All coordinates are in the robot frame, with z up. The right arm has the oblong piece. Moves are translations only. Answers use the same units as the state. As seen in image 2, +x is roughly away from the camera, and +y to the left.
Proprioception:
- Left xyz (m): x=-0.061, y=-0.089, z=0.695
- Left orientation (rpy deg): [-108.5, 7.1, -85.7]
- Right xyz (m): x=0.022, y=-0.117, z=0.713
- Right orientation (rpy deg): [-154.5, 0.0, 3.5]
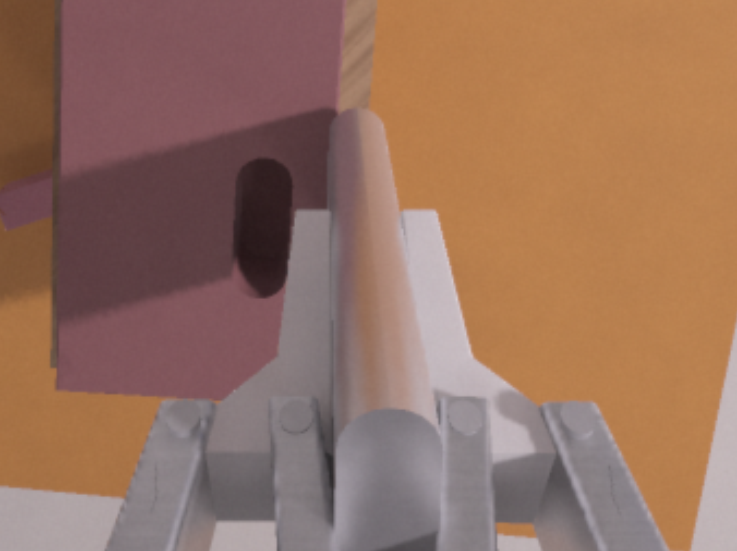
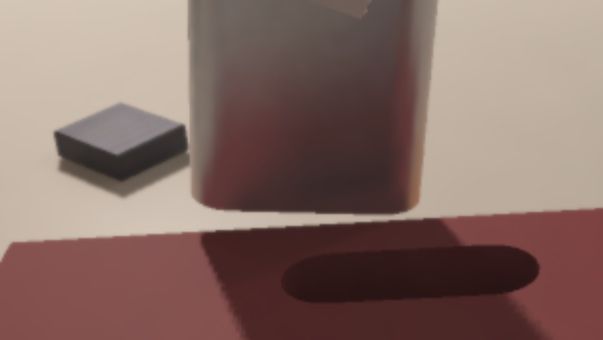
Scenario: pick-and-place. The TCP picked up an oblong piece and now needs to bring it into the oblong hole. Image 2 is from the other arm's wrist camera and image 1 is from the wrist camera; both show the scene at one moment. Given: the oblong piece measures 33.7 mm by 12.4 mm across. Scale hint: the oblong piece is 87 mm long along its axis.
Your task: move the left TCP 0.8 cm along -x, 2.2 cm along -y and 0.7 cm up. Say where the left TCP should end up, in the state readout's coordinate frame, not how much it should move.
x=-0.069, y=-0.111, z=0.702
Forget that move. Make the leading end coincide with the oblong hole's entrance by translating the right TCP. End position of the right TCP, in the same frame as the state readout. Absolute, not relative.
x=0.001, y=-0.132, z=0.711
